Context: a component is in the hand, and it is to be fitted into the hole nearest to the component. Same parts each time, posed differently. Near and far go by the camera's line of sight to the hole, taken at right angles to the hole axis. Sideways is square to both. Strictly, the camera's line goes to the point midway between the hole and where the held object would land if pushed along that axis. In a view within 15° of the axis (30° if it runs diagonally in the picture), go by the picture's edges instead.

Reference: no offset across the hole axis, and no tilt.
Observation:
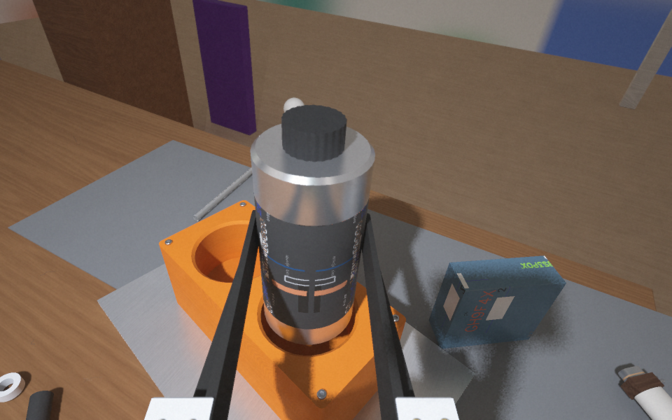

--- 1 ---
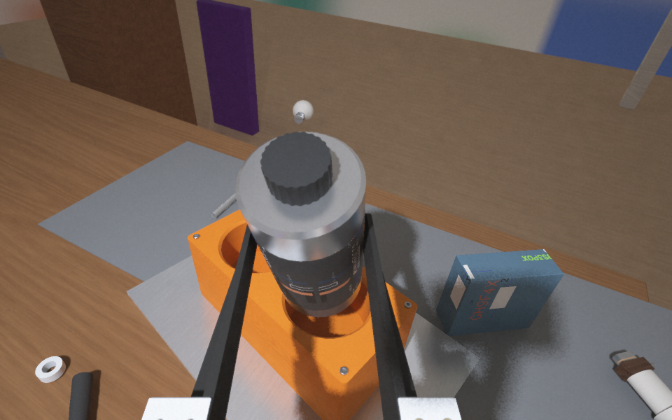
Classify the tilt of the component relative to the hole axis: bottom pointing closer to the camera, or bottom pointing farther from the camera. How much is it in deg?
farther, 21 degrees
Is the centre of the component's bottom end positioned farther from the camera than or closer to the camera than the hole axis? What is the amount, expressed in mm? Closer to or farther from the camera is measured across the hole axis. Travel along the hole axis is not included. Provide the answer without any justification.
farther, 3.7 mm
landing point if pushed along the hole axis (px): x=320, y=292

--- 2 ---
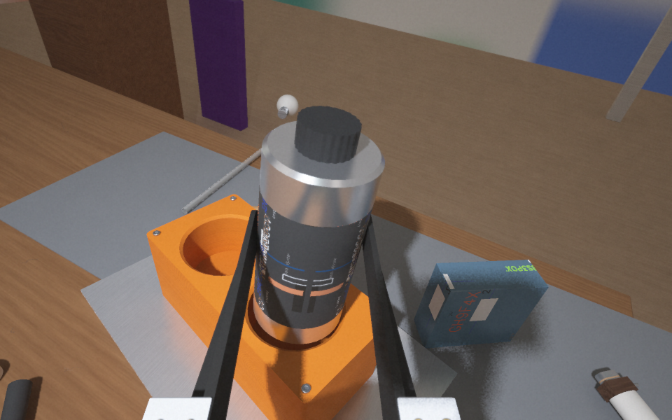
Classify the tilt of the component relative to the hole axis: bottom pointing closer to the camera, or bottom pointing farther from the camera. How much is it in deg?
0 degrees
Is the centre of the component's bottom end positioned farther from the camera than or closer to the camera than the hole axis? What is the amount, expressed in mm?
closer, 2.2 mm
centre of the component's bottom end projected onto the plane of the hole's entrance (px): x=297, y=308

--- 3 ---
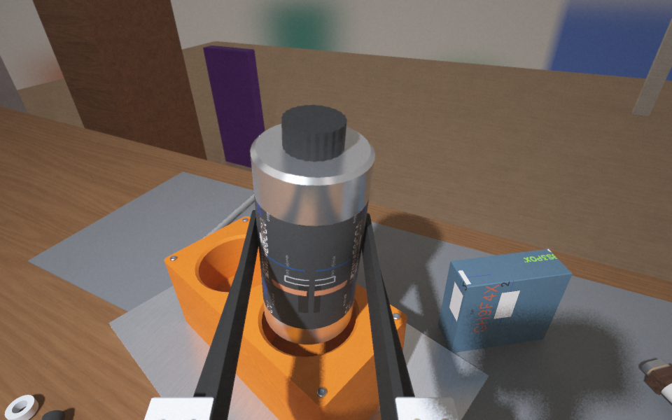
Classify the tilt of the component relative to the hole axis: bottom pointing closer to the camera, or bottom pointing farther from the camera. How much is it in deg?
farther, 5 degrees
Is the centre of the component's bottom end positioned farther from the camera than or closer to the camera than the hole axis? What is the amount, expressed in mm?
farther, 0.2 mm
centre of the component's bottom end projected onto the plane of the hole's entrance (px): x=309, y=312

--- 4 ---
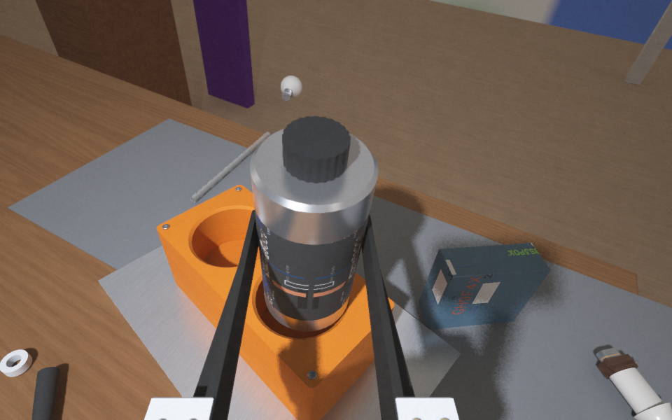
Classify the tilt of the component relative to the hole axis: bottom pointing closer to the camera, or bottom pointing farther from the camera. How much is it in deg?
farther, 6 degrees
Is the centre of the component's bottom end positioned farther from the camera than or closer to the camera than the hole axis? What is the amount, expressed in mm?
closer, 0.6 mm
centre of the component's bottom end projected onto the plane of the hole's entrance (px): x=307, y=295

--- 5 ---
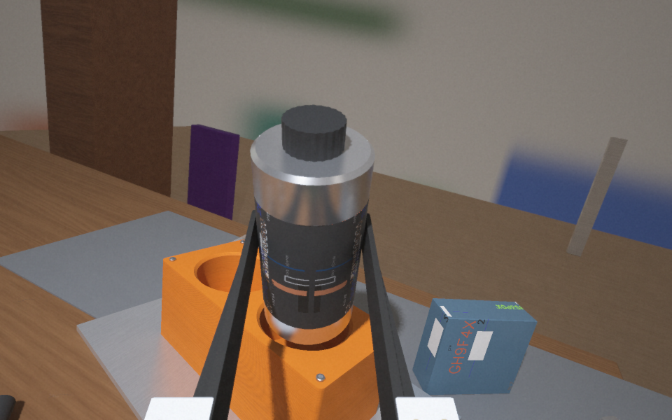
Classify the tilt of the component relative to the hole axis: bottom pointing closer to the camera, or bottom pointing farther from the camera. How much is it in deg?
farther, 21 degrees
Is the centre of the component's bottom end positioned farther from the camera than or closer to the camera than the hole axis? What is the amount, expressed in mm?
closer, 9.0 mm
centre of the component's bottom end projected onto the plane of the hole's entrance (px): x=305, y=326

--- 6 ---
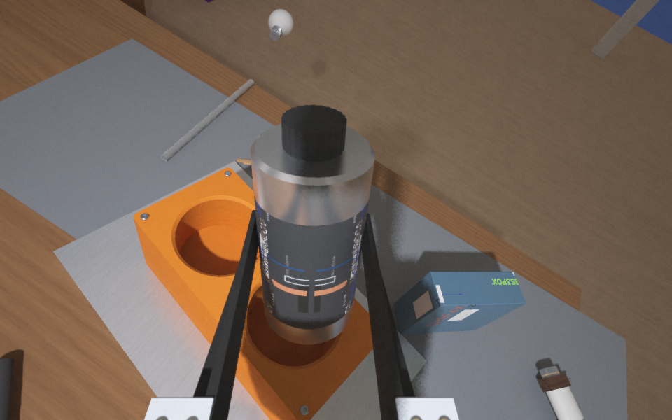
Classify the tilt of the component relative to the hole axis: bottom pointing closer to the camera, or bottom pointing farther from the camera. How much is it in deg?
closer, 10 degrees
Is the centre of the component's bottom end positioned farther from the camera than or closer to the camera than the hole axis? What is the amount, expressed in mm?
farther, 5.7 mm
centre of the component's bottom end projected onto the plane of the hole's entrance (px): x=305, y=311
